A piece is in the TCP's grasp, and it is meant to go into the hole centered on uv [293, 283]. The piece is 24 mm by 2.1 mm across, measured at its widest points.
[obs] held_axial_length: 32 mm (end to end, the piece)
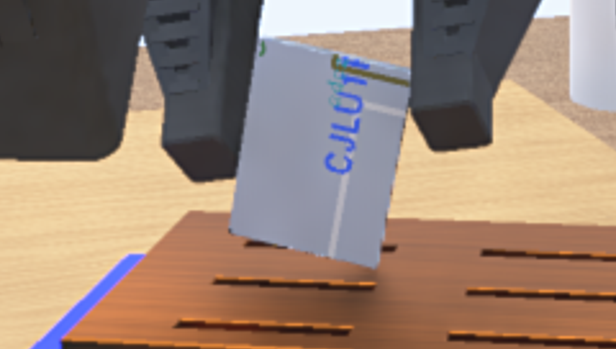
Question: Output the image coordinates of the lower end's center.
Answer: (303, 249)
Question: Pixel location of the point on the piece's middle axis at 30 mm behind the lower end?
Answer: (335, 65)
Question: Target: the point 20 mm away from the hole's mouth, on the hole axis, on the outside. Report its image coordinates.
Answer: (286, 157)
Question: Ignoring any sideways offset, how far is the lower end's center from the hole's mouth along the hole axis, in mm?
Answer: 2.9 mm
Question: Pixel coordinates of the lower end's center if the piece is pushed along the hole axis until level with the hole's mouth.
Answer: (303, 267)
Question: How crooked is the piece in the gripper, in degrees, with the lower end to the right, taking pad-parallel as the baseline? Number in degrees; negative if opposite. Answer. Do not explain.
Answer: -21
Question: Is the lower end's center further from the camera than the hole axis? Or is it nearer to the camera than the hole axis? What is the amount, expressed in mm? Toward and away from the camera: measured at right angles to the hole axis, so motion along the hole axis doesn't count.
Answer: further, 7.1 mm
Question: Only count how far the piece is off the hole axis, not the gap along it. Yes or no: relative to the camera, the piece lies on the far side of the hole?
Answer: Yes
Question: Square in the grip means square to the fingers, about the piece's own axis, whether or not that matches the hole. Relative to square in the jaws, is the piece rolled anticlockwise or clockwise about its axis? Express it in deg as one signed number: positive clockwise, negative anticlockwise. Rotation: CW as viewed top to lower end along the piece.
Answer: -2
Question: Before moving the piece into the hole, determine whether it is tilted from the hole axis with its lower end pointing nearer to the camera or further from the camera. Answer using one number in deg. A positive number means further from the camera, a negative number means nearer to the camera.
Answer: 2
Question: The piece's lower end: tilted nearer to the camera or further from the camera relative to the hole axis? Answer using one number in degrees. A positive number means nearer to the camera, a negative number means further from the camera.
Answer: -2
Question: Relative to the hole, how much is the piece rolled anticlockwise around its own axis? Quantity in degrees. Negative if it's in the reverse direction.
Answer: -1
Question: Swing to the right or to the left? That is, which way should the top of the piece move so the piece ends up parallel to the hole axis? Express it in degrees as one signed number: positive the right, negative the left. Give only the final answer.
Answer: -12
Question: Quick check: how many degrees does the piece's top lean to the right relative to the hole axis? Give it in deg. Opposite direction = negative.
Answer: 12
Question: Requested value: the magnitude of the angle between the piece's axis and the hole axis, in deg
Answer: 12°
